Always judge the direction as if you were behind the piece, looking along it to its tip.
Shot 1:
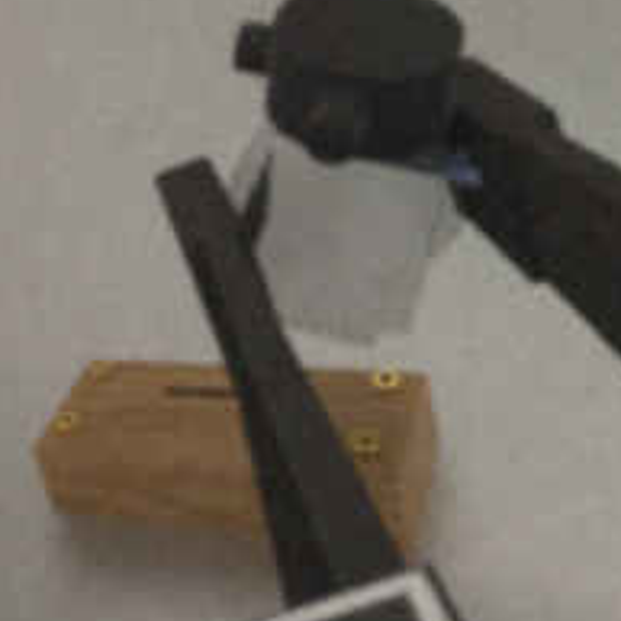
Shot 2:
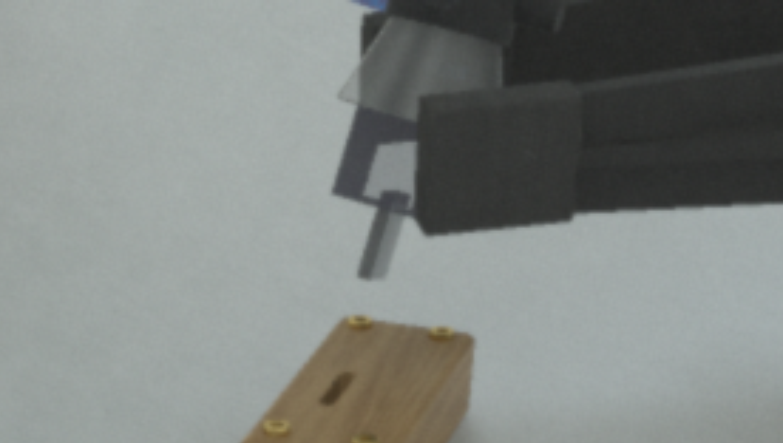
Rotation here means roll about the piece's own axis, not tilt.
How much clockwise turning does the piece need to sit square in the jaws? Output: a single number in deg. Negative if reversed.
-34
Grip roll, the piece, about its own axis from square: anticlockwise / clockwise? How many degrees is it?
Clockwise, 34°
